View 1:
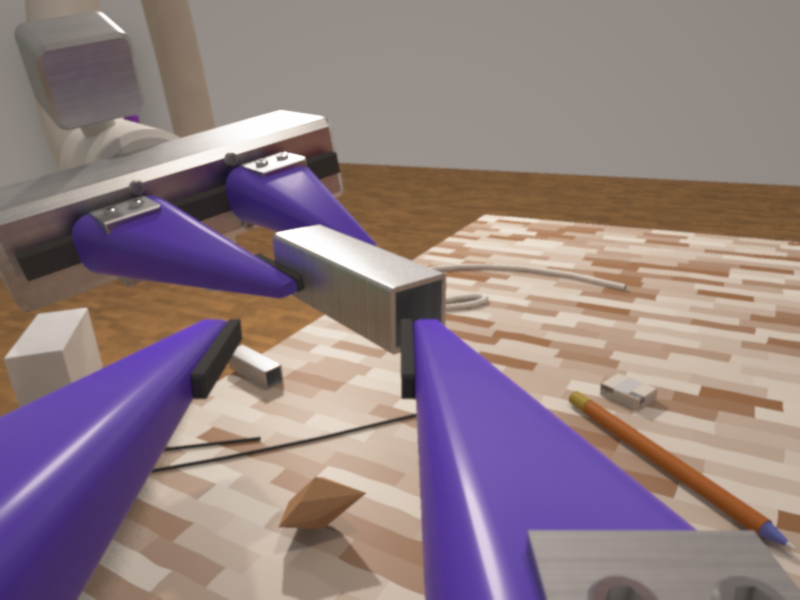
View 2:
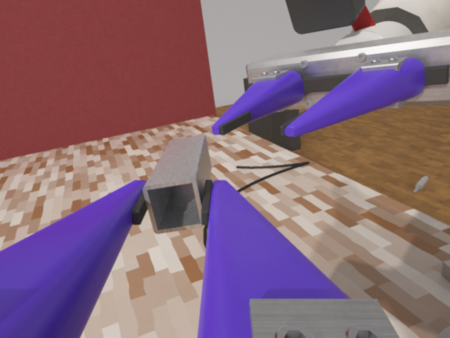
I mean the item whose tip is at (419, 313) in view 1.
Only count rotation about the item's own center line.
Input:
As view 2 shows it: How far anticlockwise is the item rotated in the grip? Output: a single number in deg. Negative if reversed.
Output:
10
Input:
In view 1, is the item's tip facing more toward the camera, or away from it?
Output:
toward
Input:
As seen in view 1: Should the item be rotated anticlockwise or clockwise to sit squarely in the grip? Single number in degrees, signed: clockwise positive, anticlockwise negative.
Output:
-10
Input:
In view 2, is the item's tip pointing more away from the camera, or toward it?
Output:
away
